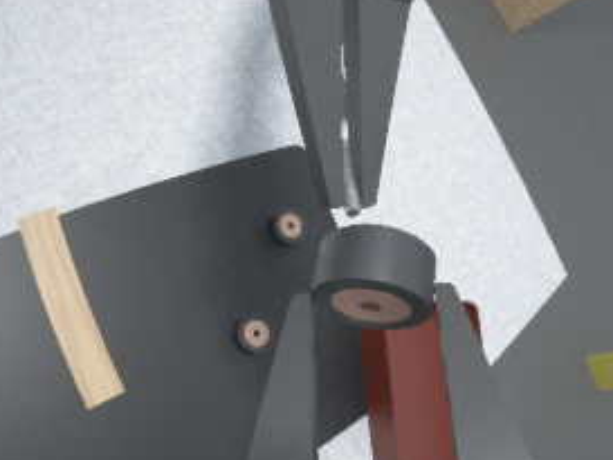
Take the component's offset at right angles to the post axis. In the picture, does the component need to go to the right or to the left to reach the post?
It needs to go to the left.

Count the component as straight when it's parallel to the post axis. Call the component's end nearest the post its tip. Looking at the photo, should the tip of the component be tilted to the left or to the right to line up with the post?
To the left.

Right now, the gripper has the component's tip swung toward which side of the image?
Right

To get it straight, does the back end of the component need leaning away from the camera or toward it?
Toward the camera
